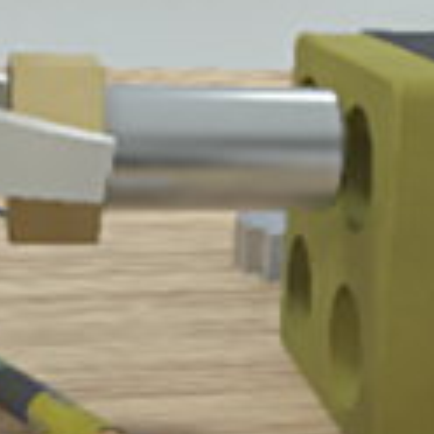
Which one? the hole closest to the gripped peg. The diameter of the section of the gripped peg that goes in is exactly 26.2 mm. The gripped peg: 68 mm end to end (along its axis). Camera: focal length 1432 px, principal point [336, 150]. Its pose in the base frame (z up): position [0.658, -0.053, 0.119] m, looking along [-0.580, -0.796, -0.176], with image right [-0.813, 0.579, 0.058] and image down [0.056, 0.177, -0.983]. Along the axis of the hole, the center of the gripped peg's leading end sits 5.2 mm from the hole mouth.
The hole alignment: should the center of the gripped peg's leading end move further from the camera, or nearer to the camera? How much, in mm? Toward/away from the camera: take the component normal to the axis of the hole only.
Unclear from this view: probably between 8.0 mm nearer and 5.0 mm further. I'd look again from closer, or from another side.
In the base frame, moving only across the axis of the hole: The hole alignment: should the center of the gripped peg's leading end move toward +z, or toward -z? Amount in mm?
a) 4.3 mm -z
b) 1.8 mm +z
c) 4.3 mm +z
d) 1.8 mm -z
a
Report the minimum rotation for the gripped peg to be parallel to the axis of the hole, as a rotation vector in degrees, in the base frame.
[0, 0, 0]
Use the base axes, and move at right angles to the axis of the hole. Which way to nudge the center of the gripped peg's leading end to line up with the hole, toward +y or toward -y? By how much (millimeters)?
Unclear from this view: somewhere between 5.0 mm -y and 6.0 mm +y. I'd look again from closer, or from another side.
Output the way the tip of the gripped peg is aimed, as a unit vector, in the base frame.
[-0.93, 0.36, 0.00]
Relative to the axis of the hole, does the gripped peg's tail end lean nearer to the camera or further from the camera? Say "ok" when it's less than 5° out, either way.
ok
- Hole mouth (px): [355, 168]
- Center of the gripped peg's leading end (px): [334, 150]
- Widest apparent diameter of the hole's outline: 129 px
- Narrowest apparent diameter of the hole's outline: 34 px
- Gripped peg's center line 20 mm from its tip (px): [242, 149]
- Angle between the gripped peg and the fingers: 11°
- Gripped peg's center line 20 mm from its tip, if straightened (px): [242, 149]
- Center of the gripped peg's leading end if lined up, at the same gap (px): [332, 168]
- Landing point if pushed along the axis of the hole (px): [358, 150]
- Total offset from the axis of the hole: 4.6 mm
